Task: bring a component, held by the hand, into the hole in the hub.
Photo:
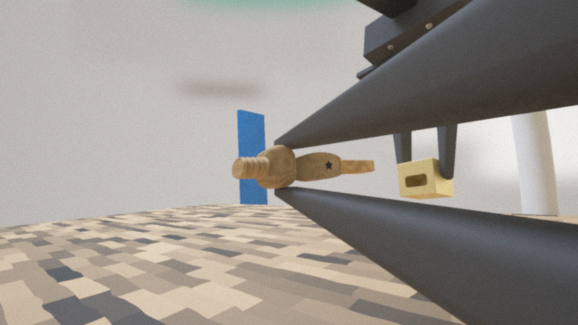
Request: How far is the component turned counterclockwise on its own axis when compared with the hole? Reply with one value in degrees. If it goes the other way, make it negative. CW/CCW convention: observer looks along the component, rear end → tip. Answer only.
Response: -4
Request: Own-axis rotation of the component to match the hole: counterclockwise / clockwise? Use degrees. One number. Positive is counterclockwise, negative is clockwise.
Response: 4
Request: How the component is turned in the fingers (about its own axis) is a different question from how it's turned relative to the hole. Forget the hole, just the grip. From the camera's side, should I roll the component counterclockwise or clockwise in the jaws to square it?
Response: clockwise
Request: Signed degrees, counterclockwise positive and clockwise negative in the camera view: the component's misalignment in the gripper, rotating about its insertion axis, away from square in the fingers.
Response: 7°
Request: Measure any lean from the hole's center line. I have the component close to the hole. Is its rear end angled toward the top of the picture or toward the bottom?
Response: Bottom
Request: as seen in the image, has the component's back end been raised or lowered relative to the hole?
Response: it's been lowered.
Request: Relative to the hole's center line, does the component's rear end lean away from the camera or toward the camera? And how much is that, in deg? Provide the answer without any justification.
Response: 13° away
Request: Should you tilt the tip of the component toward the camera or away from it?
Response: away
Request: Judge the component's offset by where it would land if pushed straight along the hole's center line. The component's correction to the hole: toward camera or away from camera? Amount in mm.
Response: Away from camera, 2.4 mm.
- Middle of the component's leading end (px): [366, 167]
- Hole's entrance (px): [415, 180]
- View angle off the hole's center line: 28°
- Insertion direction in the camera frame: [0.77, 0.15, 0.62]
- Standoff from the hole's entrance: 60.5 mm
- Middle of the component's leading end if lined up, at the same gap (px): [362, 168]
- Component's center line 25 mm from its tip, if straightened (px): [335, 159]
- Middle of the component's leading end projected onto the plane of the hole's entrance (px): [419, 179]
